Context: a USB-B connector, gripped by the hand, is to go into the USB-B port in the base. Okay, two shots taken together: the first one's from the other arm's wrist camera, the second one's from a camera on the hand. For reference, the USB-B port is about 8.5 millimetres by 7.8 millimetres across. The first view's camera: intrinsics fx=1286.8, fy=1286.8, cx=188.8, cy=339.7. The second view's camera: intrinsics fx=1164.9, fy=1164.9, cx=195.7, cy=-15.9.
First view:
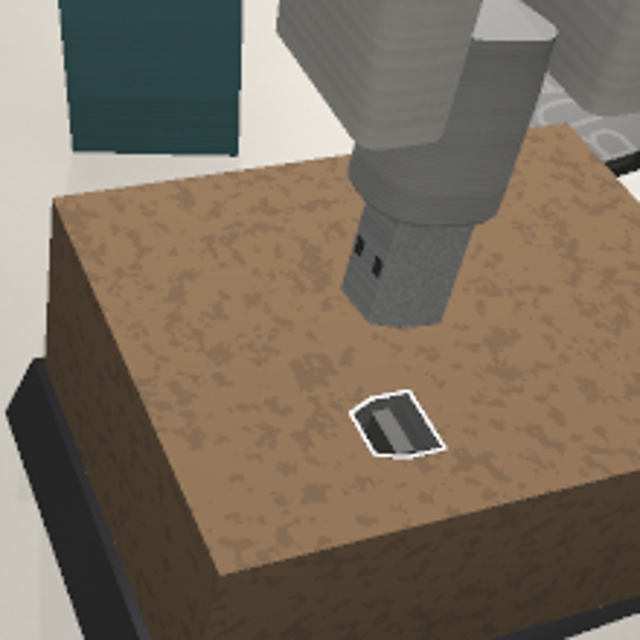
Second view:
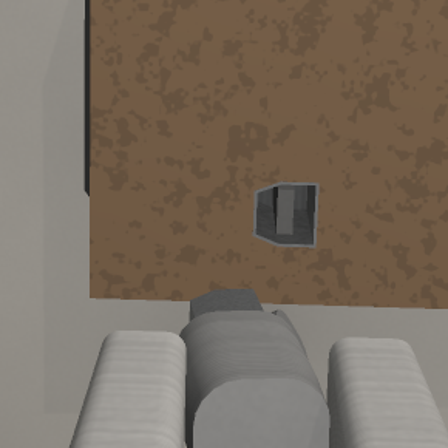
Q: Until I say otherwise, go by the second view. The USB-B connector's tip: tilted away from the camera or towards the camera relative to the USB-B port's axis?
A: Away
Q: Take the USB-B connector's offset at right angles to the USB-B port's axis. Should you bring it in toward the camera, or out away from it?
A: In toward the camera
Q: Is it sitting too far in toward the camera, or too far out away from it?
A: Too far out away from it
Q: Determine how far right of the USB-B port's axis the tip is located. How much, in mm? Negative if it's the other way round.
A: -9
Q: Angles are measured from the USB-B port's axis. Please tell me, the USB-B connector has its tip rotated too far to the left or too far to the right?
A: Too far to the left.
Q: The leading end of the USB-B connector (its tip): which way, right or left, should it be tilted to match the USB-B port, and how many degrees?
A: Right, 8°
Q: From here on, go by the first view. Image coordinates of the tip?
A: x=386, y=304
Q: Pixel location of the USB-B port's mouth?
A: x=394, y=426
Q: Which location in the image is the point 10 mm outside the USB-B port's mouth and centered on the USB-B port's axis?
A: x=415, y=365
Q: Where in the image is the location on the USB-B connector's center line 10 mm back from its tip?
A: x=414, y=214
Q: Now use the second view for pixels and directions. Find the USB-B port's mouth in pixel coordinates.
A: x=285, y=214
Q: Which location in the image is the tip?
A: x=220, y=322
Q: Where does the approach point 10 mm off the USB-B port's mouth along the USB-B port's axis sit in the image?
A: x=290, y=246
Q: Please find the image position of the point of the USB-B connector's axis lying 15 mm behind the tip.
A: x=239, y=375
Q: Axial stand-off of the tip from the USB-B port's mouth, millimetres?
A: 24 mm
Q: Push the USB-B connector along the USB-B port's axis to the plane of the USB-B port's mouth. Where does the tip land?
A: x=220, y=234
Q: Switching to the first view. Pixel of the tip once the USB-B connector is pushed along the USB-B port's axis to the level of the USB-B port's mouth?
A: x=337, y=463
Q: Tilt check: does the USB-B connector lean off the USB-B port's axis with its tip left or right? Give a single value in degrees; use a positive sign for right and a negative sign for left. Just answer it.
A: 0
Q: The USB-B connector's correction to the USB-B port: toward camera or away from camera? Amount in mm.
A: Away from camera, 8 mm.
